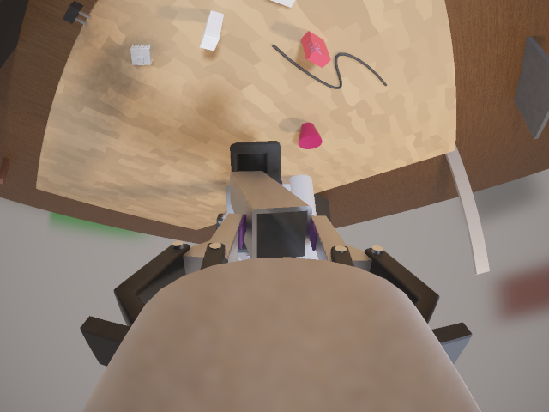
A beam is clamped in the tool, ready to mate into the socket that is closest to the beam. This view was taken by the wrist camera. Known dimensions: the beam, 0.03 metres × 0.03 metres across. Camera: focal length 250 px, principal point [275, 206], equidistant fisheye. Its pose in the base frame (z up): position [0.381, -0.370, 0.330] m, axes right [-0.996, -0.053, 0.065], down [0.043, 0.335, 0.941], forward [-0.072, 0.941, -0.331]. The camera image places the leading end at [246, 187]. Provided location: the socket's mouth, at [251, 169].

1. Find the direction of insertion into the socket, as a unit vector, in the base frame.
[-0.08, 0.79, -0.60]
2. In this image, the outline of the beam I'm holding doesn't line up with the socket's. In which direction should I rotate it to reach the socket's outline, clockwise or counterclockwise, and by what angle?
Counterclockwise, 3°.
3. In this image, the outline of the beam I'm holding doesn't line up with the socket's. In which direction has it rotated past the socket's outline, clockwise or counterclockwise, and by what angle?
Clockwise, 3°.
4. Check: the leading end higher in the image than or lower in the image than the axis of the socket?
Lower
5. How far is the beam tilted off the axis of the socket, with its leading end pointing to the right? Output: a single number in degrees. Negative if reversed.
-15
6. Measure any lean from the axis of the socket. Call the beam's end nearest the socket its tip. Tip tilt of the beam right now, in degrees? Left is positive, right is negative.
+15°
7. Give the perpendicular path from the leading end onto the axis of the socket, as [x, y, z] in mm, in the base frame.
[-0.8, -6.4, -8.3]
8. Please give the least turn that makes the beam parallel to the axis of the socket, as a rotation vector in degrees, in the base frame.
[0, 9, 12]
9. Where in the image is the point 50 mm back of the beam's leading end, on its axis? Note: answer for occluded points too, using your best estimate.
[258, 203]
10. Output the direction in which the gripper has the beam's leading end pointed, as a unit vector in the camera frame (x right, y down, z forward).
[-0.27, -0.29, 0.92]
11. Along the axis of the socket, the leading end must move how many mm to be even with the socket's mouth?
Can't tell exactly from nearly end-on: about 34 to 61 mm. A look from the side would help.
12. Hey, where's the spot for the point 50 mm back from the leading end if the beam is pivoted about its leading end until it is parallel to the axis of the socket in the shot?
[239, 204]
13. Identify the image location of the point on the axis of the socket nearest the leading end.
[247, 176]
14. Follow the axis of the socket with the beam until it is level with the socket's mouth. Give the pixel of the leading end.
[251, 179]
